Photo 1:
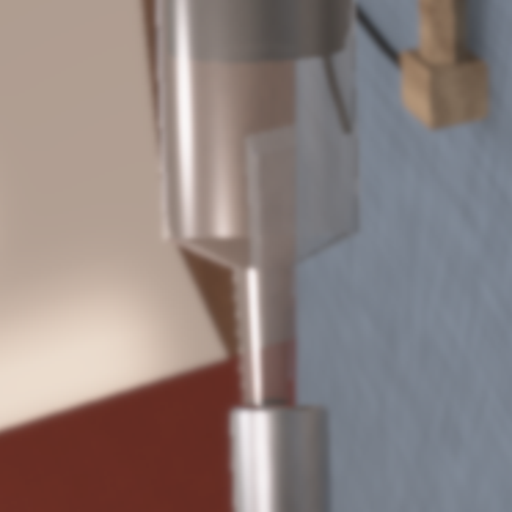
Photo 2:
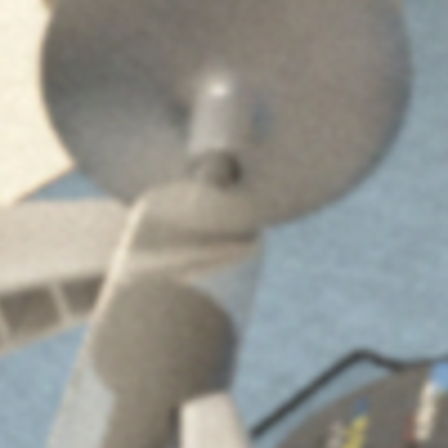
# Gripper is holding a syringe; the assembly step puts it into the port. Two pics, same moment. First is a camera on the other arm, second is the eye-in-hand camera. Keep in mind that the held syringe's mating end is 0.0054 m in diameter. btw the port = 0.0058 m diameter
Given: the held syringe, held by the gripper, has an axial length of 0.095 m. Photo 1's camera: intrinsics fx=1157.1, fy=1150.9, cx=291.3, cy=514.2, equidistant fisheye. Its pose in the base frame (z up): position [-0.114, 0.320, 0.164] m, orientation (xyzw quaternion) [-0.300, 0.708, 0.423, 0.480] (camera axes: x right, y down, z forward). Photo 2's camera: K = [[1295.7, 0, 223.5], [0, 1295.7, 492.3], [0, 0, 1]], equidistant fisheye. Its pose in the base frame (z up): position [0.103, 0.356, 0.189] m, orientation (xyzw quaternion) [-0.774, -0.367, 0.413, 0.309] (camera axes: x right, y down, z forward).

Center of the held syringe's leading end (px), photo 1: [267, 402]
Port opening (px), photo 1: [279, 406]
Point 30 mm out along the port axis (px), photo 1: [269, 91]
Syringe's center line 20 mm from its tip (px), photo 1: [260, 185]
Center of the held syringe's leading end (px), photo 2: [219, 167]
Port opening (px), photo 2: [219, 172]
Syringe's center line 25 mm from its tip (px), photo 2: [182, 287]
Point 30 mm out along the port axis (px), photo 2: [212, 314]
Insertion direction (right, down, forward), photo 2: [0.03, -0.75, 0.66]
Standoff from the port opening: 0.4 mm
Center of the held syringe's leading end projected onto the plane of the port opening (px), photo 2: [219, 165]
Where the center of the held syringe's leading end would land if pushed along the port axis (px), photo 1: [267, 406]

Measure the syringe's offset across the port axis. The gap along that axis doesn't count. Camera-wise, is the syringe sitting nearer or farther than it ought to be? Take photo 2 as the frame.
nearer

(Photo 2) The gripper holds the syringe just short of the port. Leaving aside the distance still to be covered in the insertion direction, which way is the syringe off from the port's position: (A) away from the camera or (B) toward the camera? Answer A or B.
B

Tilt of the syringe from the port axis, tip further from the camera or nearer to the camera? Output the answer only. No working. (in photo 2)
Nearer

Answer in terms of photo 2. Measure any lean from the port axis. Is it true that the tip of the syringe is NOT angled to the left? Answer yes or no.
yes
